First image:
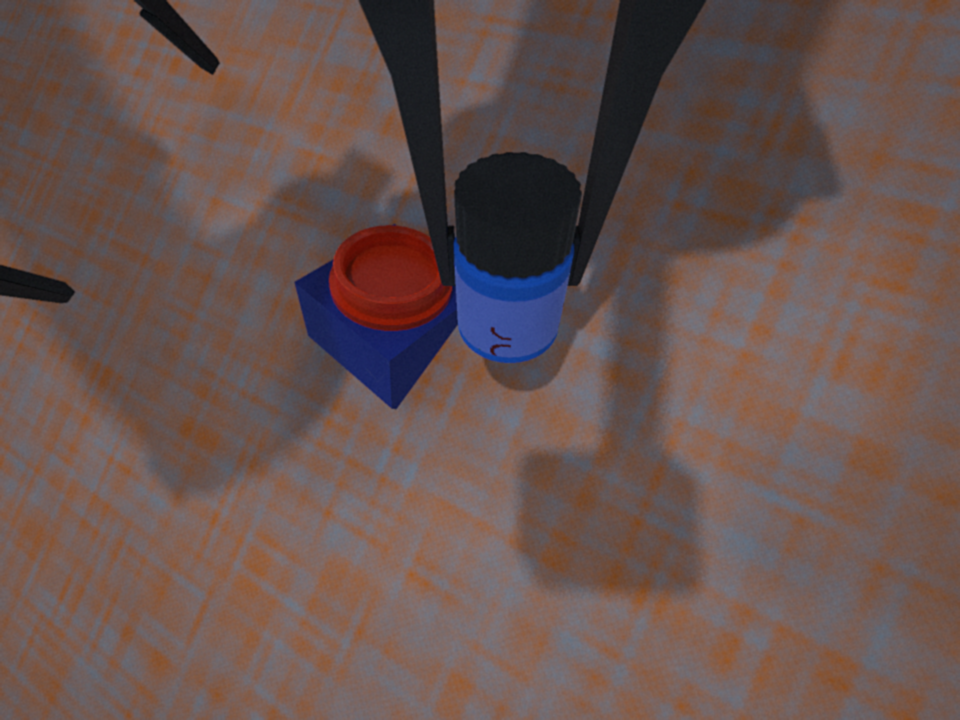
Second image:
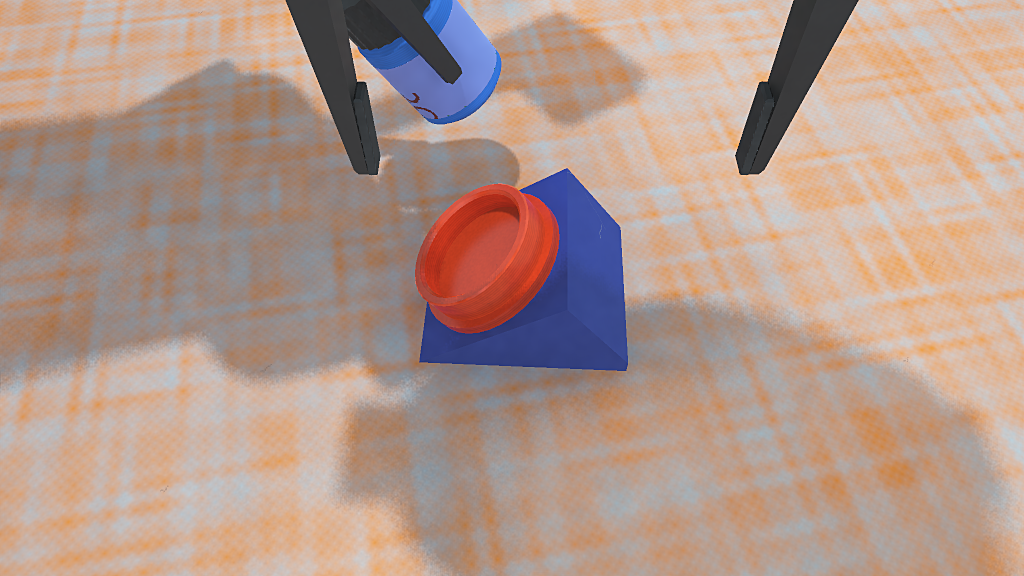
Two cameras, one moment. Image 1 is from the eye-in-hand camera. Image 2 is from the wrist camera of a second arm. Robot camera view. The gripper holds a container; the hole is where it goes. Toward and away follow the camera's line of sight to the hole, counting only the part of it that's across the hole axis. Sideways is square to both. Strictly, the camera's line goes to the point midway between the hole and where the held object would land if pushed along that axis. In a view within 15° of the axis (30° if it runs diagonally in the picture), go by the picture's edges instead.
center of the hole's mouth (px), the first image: (391, 261)
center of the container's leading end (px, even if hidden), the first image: (507, 327)
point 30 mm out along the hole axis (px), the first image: (388, 172)
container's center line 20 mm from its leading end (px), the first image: (511, 270)
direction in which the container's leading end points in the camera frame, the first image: [0.00, 0.59, 0.81]
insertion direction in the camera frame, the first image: [-0.12, 0.58, 0.80]
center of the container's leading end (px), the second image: (464, 88)
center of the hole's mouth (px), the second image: (468, 242)
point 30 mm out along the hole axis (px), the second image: (379, 165)
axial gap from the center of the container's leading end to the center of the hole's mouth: 9.0 mm
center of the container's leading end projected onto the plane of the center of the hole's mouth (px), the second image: (485, 111)
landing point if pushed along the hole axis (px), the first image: (502, 348)
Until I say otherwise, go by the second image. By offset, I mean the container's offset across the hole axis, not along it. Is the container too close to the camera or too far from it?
Too far
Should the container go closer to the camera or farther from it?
Closer
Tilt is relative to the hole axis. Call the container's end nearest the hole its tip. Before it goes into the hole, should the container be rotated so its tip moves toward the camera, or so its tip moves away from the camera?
It should be rotated so its tip moves toward the camera.
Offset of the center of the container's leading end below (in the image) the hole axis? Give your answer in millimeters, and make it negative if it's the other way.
-26.5
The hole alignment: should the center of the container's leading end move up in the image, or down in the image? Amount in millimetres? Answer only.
26.5 mm down
